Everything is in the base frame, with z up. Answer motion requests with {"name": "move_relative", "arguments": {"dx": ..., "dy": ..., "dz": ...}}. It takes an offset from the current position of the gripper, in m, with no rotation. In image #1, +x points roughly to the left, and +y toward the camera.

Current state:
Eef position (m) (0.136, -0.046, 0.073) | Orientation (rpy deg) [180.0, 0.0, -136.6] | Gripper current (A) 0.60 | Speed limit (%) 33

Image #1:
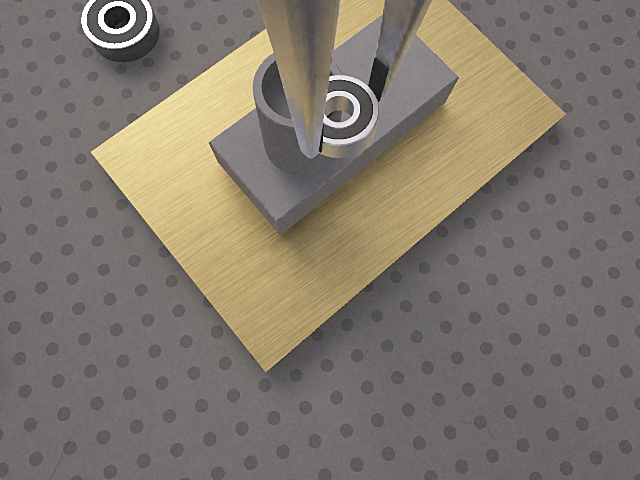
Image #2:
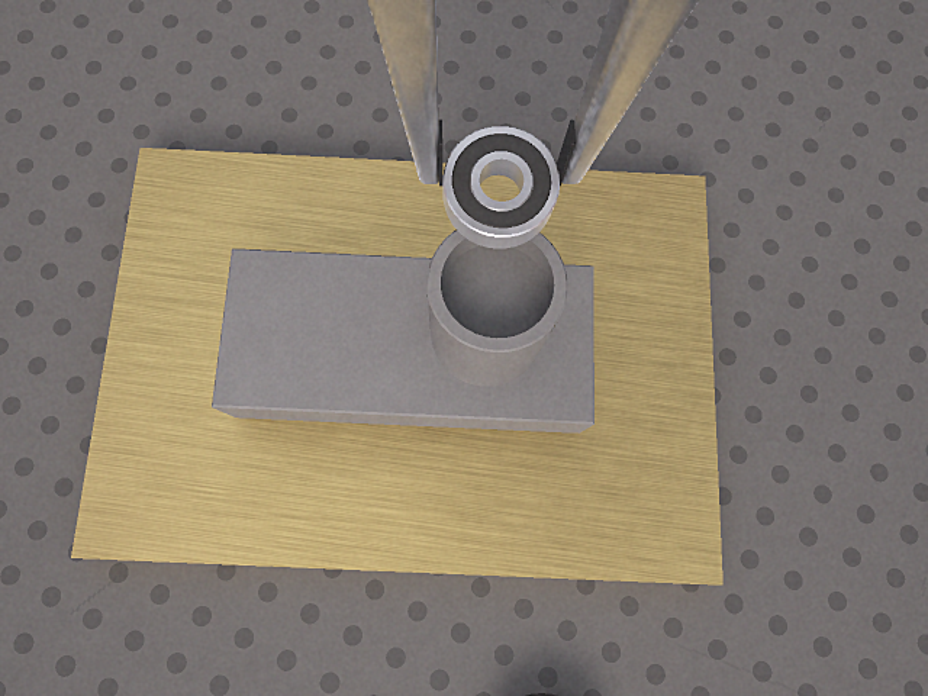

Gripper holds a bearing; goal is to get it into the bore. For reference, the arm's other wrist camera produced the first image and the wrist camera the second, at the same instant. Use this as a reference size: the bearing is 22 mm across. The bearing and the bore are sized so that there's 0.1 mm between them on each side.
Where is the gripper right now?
(0.136, -0.046, 0.073)
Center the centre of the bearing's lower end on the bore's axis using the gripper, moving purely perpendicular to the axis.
{"name": "move_relative", "arguments": {"dx": 0.012, "dy": -0.013, "dz": 0.000}}
